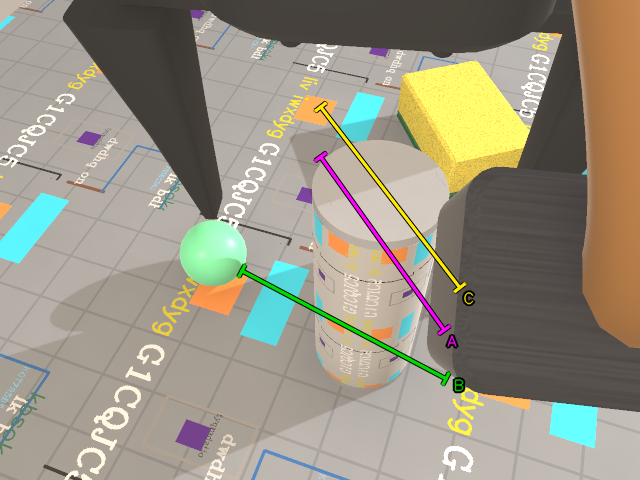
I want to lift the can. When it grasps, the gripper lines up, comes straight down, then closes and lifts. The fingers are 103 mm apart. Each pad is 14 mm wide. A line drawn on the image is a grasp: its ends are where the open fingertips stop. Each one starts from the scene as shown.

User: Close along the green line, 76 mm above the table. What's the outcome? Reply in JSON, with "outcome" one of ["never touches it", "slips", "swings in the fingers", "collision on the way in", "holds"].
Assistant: {"outcome": "slips"}

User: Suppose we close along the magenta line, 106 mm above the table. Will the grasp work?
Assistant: Yes

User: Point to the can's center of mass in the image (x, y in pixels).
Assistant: [369, 282]
